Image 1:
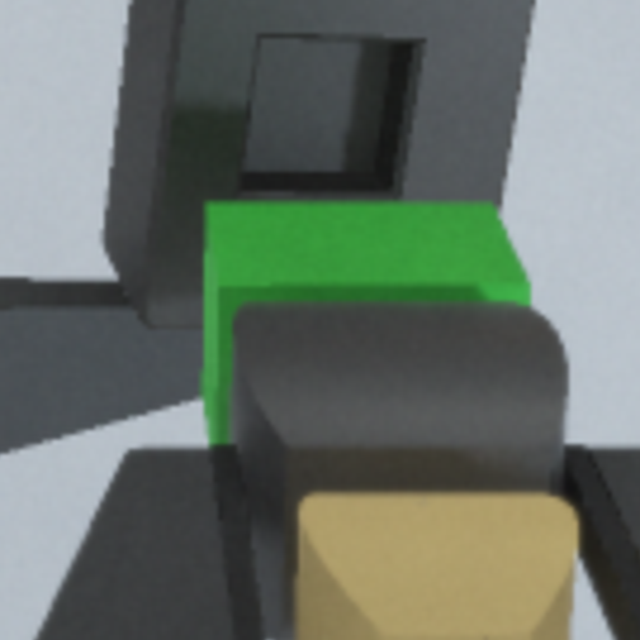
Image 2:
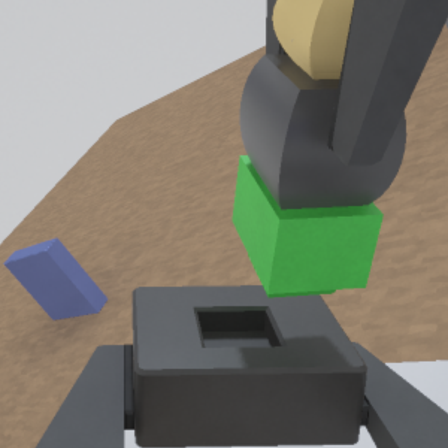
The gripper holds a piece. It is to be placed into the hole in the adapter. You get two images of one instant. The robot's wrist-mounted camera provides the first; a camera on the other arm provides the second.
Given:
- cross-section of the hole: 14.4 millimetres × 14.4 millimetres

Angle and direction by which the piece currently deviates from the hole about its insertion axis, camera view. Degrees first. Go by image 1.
6° counterclockwise
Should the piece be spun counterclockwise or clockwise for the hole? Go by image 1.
Clockwise
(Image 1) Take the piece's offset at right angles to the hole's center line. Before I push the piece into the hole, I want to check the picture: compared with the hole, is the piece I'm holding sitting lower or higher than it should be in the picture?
lower
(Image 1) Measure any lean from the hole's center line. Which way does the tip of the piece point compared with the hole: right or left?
Right
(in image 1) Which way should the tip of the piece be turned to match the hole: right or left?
Left
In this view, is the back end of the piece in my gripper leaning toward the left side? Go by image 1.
Yes
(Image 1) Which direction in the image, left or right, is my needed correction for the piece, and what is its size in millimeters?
Right, 3.0 mm
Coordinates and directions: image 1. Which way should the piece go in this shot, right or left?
It should go right.
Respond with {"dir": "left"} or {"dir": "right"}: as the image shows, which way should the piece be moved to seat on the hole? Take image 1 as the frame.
{"dir": "right"}
